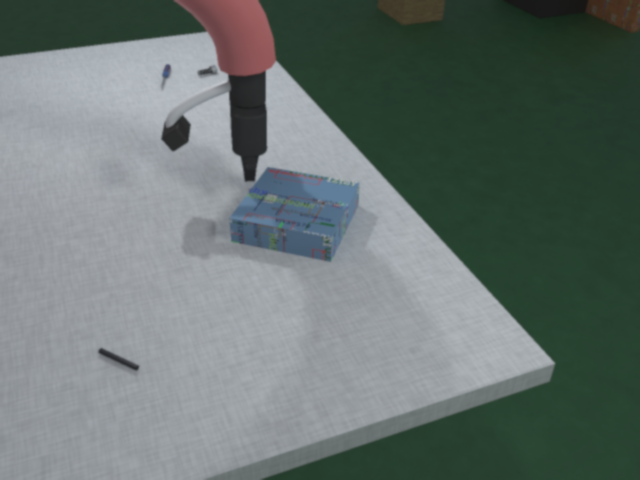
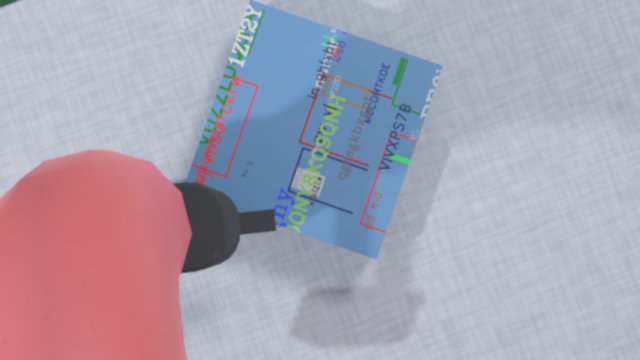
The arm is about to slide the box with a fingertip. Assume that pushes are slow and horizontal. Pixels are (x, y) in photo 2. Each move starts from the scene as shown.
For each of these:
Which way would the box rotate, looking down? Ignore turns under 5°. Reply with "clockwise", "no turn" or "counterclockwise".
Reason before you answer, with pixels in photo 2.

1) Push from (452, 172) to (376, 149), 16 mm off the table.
Center of mass: (313, 131)
Looking along the push, its line passes 1 mm right of the center of mass.
That leaves almost no lever to turn it.
Answer: no turn

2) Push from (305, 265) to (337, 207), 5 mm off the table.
Center of mass: (313, 131)
Looking along the push, its line passes 38 mm right of the center of mass.
Pushing on the right turns it counterclockwise.
Answer: counterclockwise
